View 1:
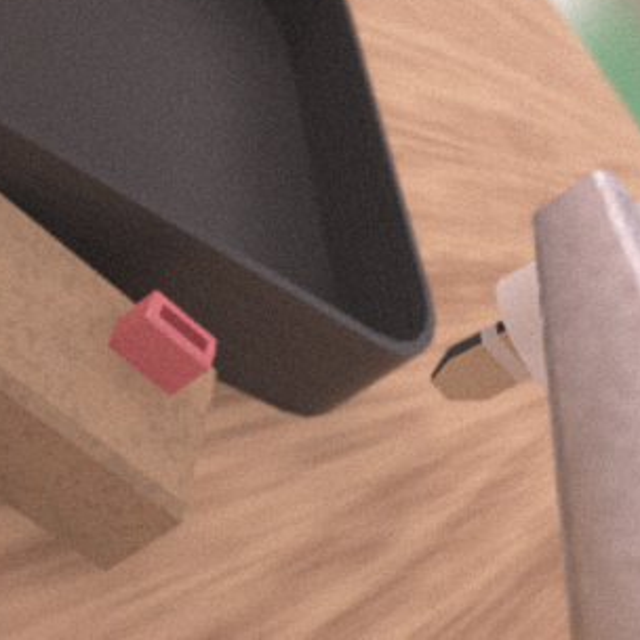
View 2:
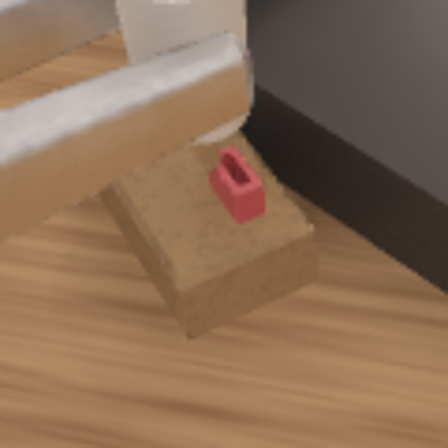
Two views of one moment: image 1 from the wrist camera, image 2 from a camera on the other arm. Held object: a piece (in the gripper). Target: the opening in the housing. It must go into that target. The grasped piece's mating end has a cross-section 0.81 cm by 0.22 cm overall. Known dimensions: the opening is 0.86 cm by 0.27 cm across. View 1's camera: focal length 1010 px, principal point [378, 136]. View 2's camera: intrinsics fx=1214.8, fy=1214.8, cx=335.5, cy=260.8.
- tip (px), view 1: [439, 388]
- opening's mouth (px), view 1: [184, 328]
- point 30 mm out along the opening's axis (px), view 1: [351, 207]
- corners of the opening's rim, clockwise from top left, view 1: [162, 302], [208, 340], [205, 354], [158, 315]
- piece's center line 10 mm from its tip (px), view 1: [508, 353]
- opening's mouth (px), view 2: [234, 169]
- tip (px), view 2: [204, 163]
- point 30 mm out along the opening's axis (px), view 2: [217, 39]
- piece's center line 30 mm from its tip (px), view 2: [182, 14]
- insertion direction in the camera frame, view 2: [0.02, 0.64, 0.77]
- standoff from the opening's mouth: 26.7 mm
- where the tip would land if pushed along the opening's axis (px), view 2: [221, 274]
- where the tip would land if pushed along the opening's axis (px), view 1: [280, 487]
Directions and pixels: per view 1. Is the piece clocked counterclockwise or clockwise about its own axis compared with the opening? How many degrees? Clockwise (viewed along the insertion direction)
counterclockwise, 1°
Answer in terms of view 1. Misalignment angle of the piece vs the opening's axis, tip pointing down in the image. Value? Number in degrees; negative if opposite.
-4
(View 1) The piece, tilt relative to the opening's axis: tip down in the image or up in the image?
up
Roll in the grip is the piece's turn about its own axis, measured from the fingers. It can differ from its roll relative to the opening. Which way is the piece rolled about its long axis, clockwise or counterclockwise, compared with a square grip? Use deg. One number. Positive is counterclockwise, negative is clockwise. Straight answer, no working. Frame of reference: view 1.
0
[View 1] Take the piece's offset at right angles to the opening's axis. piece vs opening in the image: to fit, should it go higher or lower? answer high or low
high
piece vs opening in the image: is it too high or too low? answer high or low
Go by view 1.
low
